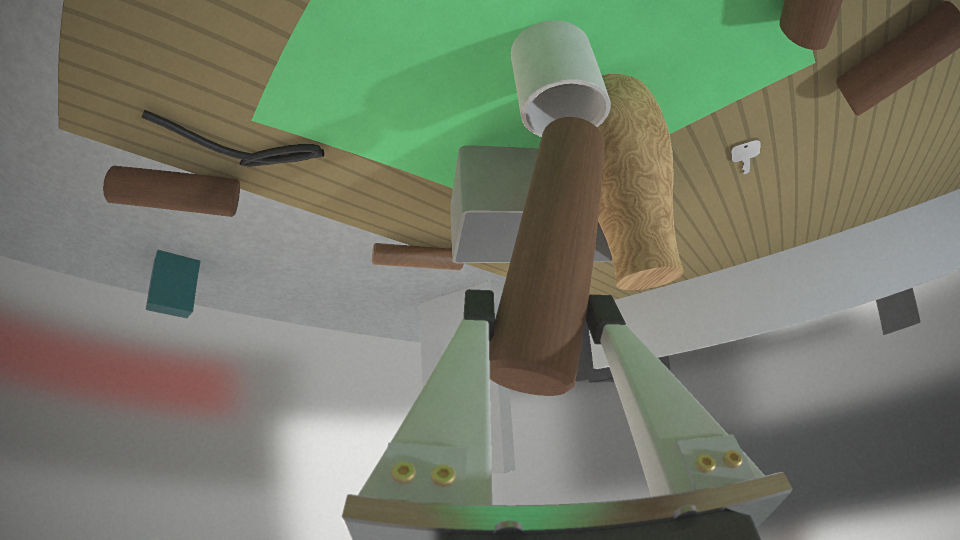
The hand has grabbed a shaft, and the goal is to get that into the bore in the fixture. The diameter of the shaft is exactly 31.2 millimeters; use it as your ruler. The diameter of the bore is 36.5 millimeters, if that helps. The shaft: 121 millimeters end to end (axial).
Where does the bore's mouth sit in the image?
(566,112)

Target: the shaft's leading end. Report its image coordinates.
(573,139)

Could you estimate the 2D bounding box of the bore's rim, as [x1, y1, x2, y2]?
[529, 86, 602, 134]

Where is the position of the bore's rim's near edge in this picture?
(560,87)

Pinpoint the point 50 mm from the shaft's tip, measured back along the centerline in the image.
(560,216)

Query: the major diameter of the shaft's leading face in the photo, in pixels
55 px

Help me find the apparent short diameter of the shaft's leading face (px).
41 px

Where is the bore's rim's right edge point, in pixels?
(602,105)

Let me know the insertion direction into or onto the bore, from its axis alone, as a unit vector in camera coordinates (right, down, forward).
[-0.06, -0.94, 0.34]

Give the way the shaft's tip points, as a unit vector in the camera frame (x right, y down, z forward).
[0.25, -0.83, 0.49]

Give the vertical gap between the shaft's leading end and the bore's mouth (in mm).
12.4 mm

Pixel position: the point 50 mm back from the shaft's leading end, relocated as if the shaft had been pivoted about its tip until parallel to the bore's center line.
(592,231)

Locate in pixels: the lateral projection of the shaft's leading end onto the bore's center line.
(570,131)

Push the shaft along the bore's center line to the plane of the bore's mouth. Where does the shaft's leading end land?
(569,120)

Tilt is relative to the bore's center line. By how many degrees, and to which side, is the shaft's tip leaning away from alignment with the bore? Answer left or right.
14 degrees, right

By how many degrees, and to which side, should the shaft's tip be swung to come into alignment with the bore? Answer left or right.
14 degrees, left

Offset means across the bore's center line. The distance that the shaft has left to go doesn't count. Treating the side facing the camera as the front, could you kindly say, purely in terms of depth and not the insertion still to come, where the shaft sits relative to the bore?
Behind it

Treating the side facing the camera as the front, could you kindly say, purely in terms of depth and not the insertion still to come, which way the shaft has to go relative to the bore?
Toward the front

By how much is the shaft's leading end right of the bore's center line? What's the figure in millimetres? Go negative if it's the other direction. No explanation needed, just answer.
0.3

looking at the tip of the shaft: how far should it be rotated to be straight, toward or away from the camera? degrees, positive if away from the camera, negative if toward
-16°

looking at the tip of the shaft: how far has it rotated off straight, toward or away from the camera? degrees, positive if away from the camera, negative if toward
+16°
